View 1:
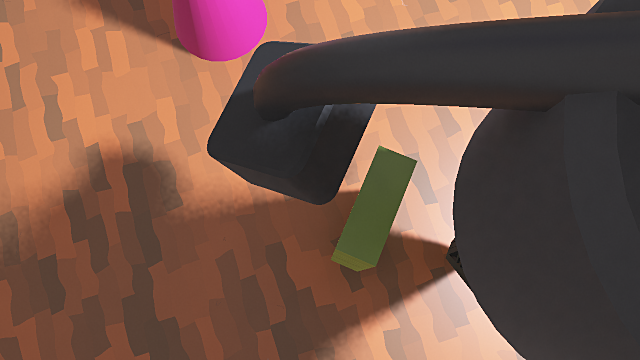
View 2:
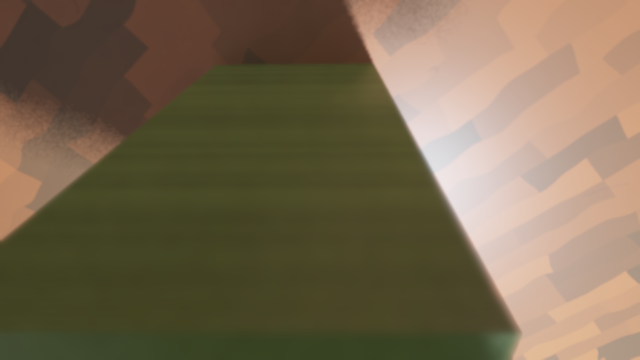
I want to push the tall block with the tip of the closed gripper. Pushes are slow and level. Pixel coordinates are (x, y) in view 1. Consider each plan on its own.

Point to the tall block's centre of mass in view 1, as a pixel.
(366, 219)

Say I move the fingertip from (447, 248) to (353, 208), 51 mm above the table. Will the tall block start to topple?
Yes.

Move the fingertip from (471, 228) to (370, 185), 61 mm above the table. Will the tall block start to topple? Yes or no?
Yes
